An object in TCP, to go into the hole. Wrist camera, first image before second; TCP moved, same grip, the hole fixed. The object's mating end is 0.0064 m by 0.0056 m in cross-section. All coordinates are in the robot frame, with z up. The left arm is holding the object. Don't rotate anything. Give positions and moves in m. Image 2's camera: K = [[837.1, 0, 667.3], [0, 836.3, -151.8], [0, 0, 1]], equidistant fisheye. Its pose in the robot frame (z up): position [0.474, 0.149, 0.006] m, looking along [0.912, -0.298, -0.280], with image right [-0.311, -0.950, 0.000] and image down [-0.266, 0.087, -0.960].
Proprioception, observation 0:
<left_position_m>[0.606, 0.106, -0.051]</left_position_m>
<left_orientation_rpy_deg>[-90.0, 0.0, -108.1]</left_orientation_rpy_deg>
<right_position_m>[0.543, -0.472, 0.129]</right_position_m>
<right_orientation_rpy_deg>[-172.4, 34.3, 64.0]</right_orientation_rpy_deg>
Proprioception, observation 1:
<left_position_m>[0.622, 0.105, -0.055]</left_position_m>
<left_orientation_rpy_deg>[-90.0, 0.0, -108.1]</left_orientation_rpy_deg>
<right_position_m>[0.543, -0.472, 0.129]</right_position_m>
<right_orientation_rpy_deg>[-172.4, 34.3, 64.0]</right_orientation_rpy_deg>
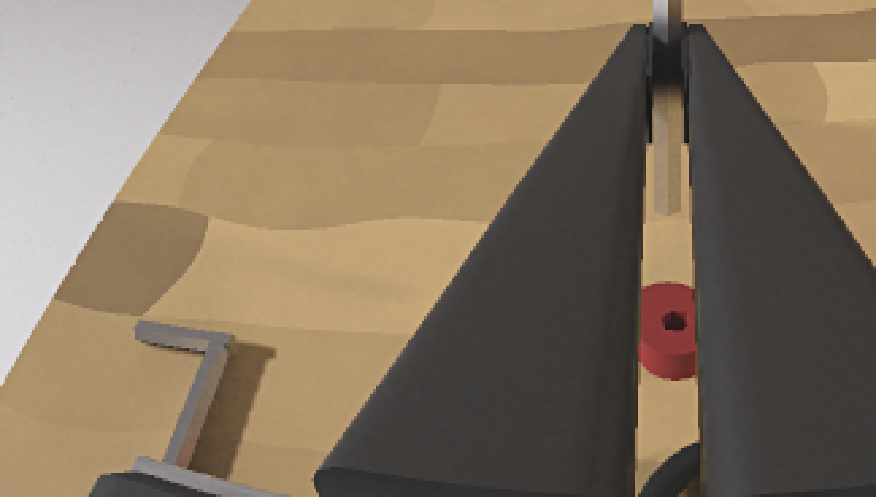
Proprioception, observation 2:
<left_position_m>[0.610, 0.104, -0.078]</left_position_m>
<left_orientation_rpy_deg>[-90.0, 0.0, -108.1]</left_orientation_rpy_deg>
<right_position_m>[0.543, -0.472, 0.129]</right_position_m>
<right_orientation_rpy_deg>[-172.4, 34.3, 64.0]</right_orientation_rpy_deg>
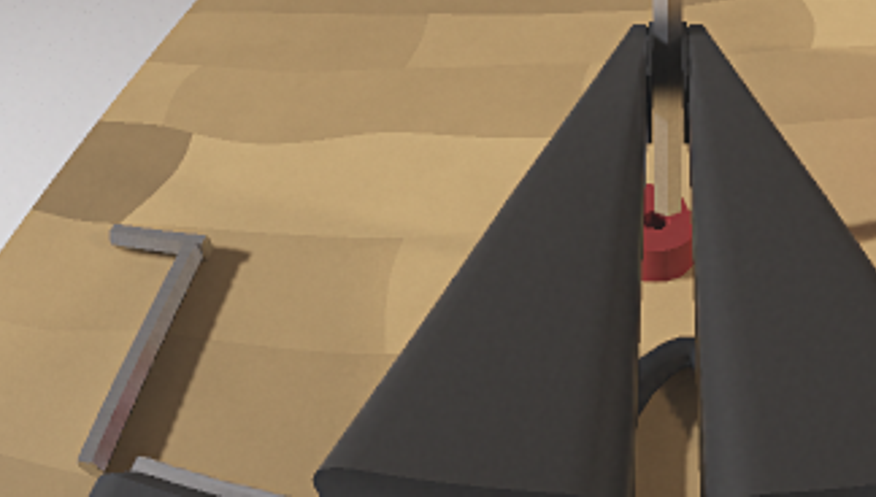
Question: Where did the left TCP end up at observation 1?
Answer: [0.622, 0.105, -0.055]
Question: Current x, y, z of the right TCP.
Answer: [0.543, -0.472, 0.129]
